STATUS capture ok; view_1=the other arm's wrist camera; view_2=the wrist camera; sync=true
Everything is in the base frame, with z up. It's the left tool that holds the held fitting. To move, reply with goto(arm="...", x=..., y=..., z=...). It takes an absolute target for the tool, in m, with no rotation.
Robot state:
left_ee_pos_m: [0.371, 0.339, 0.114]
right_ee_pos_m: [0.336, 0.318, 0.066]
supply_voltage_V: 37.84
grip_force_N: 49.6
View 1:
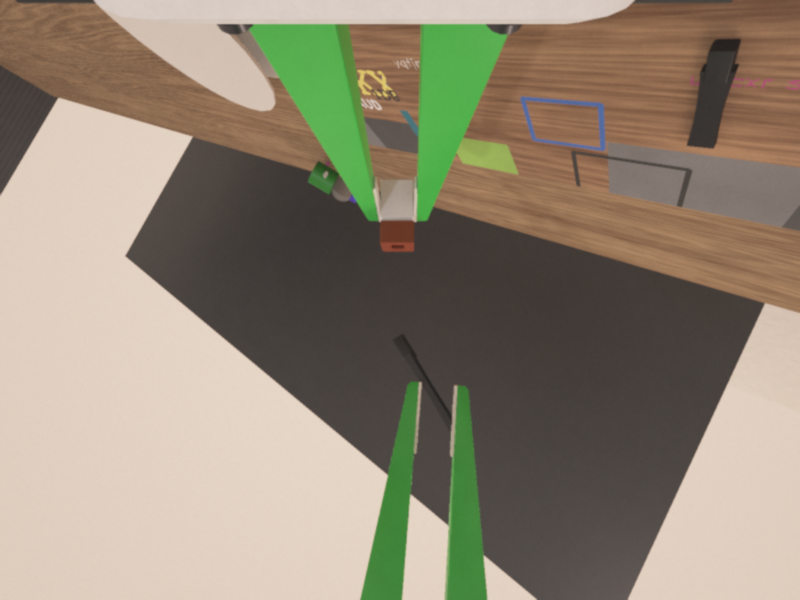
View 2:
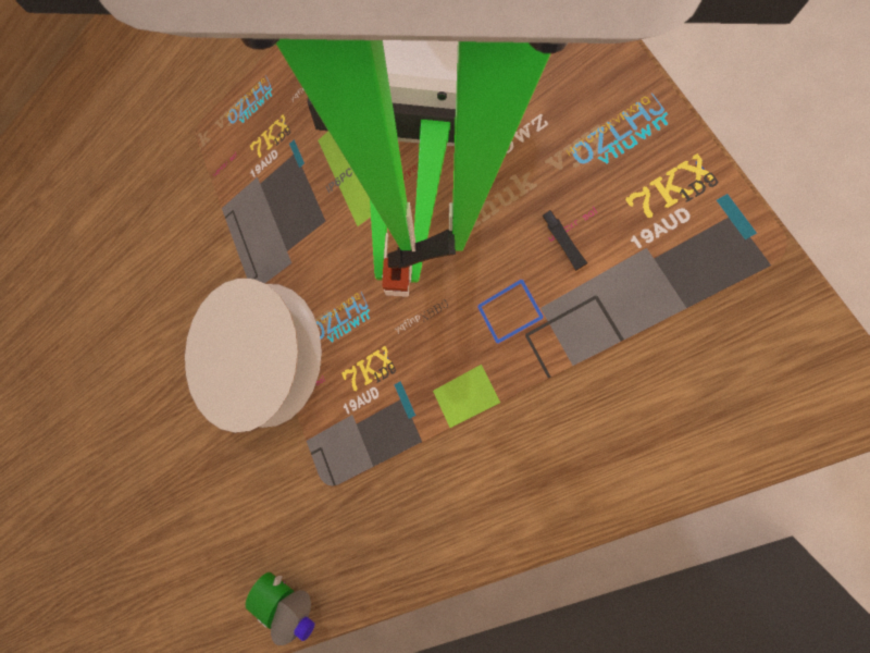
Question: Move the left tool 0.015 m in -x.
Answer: goto(arm="left", x=0.356, y=0.339, z=0.114)
